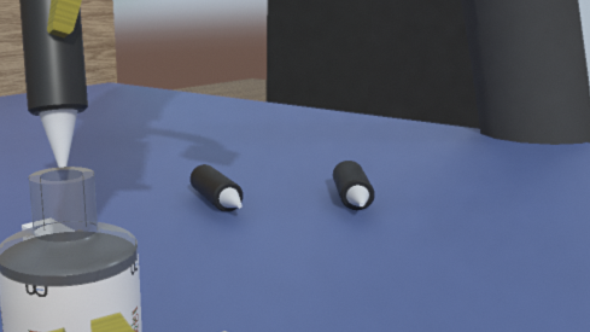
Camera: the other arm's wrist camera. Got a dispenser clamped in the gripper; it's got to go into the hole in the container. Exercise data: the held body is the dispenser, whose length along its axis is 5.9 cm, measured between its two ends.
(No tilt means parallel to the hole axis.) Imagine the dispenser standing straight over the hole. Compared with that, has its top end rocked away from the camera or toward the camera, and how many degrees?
Away from the camera, 16.6 degrees.

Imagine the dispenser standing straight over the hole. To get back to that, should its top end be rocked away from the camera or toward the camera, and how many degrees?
Toward the camera, 16.6 degrees.
